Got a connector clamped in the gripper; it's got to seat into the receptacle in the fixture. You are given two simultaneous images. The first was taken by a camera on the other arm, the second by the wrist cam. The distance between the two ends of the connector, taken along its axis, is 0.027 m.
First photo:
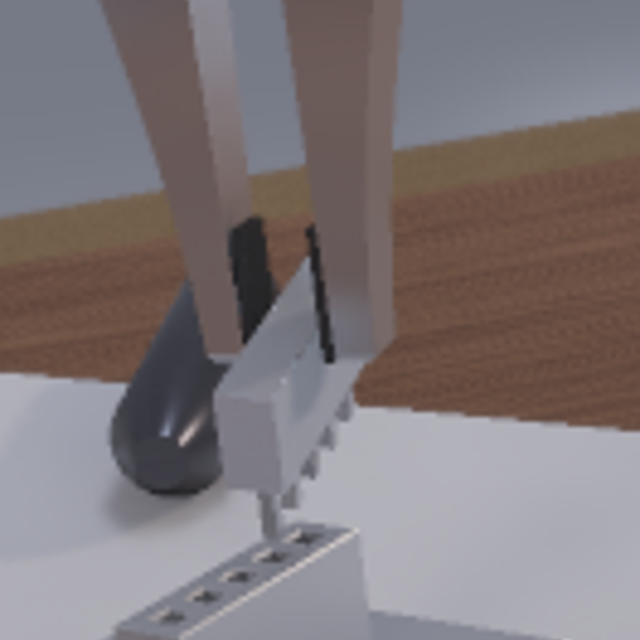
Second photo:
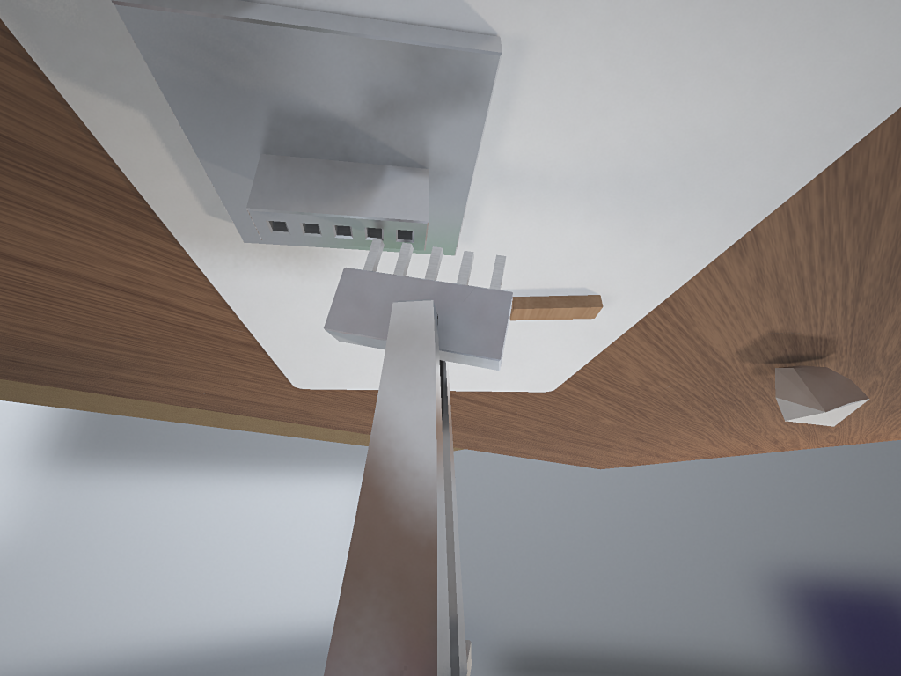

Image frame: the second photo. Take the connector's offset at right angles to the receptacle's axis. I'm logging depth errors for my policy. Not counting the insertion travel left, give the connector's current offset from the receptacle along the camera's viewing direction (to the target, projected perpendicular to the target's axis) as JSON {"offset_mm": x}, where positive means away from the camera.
{"offset_mm": -4.8}
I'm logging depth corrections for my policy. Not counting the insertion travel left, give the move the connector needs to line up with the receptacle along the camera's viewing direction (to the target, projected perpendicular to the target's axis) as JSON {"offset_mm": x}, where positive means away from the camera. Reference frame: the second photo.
{"offset_mm": 4.8}
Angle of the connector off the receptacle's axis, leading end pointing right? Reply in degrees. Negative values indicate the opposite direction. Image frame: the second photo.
12
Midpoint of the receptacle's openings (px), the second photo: (343, 232)
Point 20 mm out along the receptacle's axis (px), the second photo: (335, 298)
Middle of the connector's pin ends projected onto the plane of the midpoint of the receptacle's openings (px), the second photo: (437, 229)
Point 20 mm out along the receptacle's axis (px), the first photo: (223, 442)
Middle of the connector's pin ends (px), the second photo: (438, 249)
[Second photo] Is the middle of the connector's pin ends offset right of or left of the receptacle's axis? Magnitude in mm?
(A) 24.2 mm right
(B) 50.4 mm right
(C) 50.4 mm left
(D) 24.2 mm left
A
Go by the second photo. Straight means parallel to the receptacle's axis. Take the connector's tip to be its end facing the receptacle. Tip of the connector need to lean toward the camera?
No
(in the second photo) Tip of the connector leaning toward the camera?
Yes
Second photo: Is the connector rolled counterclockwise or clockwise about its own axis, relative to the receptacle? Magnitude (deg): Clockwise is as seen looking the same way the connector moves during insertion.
Counterclockwise, 13°
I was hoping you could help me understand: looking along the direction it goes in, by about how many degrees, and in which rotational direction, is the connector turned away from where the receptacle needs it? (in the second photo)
13° counterclockwise
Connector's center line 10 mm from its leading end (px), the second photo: (429, 285)
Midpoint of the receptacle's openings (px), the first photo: (240, 575)
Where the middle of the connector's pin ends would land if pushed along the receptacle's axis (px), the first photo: (315, 515)
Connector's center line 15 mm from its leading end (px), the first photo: (300, 390)
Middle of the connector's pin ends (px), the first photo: (310, 474)
